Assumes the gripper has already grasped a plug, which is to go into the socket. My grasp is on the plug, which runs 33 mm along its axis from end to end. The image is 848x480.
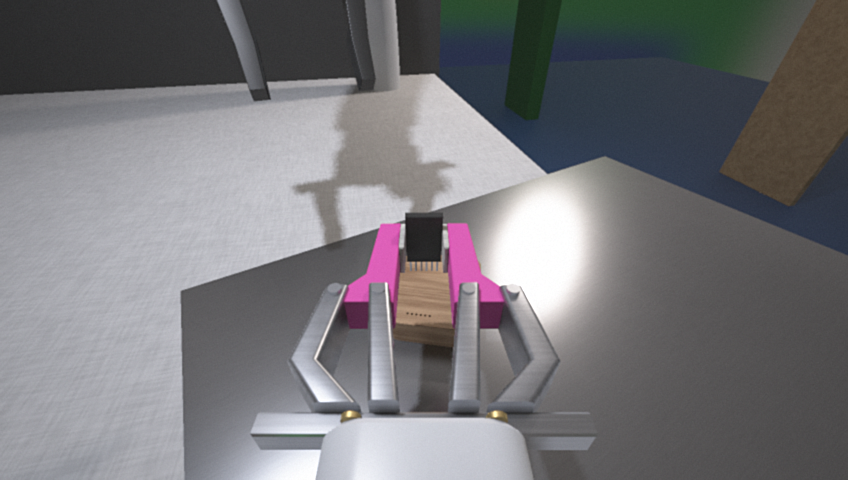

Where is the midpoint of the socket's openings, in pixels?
[418, 314]
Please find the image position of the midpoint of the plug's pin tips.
[423, 270]
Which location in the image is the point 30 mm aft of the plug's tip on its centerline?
[424, 220]
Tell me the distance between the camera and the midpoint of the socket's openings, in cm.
19.8 cm
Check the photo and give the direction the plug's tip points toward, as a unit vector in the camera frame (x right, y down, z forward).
[0.00, 0.77, 0.64]
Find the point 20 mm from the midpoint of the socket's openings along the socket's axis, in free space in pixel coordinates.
[418, 289]
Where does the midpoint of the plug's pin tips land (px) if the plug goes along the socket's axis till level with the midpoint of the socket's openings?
[424, 321]
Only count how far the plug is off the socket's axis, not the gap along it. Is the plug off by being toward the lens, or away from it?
Toward the lens, 4.8 mm.
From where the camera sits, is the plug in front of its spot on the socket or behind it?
in front
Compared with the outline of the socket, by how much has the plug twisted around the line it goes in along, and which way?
Anticlockwise, 9°.
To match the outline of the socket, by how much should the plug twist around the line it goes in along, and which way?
Clockwise, 9°.
